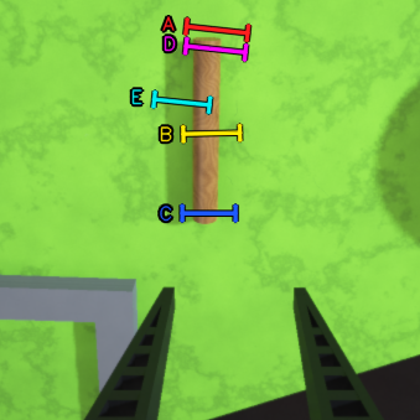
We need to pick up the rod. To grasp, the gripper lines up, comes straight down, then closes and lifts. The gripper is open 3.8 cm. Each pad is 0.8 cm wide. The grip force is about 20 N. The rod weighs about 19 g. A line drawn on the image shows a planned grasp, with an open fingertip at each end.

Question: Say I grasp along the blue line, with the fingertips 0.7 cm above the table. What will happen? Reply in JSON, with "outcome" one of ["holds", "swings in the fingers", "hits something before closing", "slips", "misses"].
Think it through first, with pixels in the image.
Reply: Open fingertips: [182, 213] and [235, 213]
Way in: clear.
The fingers overlap it by 1.0 cm from their tips.
Width at the pads: 1.7 cm
Once gripped, the pads press on it head-on.
Weight: about 19 g
Center of mass: [206, 133], 6.2 cm horizontally from the middle of where it's gripped
The pads can hold that.
Answer: {"outcome": "holds"}
